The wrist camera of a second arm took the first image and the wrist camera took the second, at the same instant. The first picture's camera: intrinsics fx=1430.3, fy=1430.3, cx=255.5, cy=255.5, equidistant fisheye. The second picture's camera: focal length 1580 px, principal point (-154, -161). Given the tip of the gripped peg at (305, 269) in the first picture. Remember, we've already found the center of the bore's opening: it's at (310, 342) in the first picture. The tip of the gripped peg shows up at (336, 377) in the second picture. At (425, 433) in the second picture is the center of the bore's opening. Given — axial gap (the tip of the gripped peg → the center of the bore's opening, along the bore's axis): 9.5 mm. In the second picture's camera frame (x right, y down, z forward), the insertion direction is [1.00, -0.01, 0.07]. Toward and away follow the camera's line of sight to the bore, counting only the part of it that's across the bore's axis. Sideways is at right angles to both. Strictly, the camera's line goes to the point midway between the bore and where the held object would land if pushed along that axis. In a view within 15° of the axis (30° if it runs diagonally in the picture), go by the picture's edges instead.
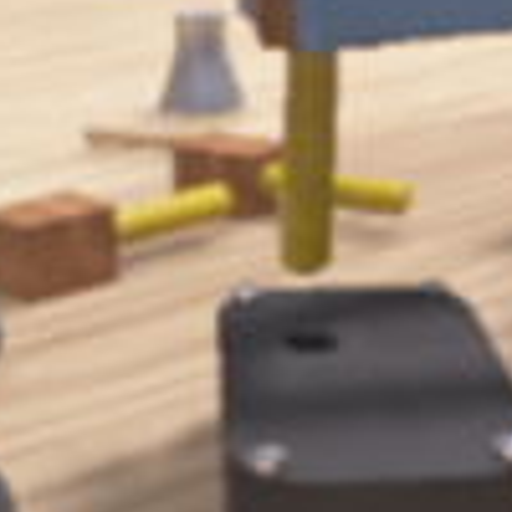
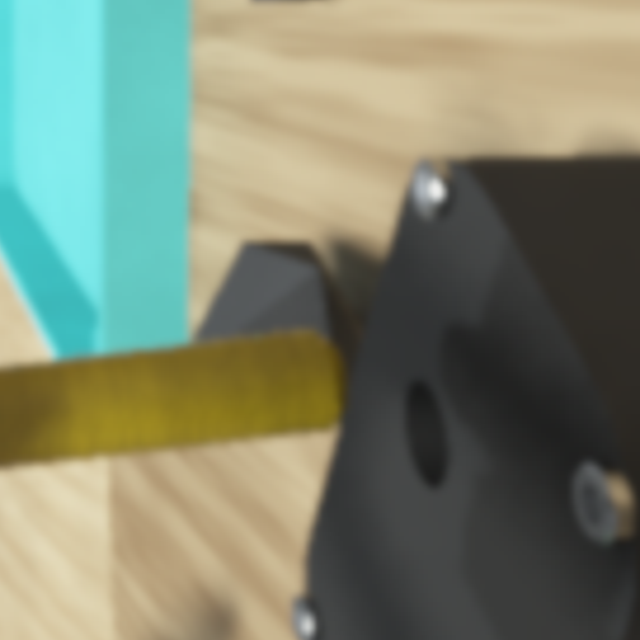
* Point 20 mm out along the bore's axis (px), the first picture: (310, 218)
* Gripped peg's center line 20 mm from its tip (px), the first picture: (309, 148)
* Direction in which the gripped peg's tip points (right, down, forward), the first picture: [-0.02, 0.92, 0.40]
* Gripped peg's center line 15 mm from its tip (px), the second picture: (166, 397)
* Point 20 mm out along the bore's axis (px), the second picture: (205, 441)
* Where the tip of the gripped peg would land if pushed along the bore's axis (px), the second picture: (443, 374)
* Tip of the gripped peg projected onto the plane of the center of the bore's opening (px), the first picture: (305, 325)

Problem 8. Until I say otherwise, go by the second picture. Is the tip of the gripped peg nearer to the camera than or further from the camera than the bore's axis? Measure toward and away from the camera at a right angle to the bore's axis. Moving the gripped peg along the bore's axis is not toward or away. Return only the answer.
Nearer

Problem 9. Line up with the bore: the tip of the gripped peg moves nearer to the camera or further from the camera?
Further

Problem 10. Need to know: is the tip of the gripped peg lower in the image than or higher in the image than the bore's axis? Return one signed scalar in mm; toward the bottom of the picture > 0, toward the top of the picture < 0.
-4.9

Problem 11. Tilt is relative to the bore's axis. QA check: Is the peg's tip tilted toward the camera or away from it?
The tip is tilted 3° toward the camera.

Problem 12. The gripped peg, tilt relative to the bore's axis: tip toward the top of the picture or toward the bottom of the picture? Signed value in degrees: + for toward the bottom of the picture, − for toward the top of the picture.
-5

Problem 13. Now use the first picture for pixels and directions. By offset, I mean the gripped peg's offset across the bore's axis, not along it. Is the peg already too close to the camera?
No

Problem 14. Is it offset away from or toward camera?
Away

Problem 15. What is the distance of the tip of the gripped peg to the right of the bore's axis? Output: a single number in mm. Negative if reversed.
-0.8

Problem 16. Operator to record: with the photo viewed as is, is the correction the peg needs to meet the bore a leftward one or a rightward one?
Rightward
